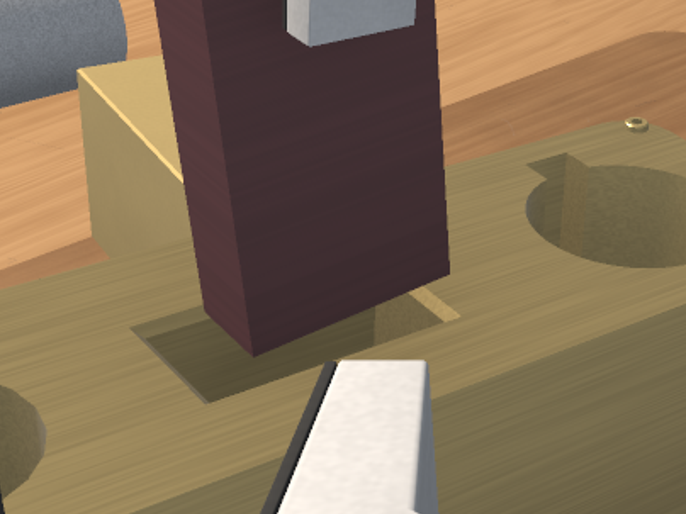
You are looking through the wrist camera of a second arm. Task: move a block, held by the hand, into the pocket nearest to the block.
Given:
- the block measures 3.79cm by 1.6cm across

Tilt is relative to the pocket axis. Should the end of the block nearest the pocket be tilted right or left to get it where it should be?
left
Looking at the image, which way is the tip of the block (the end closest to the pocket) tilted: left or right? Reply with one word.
right
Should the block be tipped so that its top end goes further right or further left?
right
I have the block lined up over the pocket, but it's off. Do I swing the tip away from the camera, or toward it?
Toward the camera.
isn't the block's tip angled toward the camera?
no
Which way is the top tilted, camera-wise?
Toward the camera.
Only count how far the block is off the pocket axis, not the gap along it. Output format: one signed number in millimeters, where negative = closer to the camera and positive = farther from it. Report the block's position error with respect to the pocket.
2.7
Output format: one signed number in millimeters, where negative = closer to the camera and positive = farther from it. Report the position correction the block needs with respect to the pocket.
-2.7
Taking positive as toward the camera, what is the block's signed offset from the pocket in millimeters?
-2.7 mm
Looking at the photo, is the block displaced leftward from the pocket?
No
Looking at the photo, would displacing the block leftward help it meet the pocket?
Yes
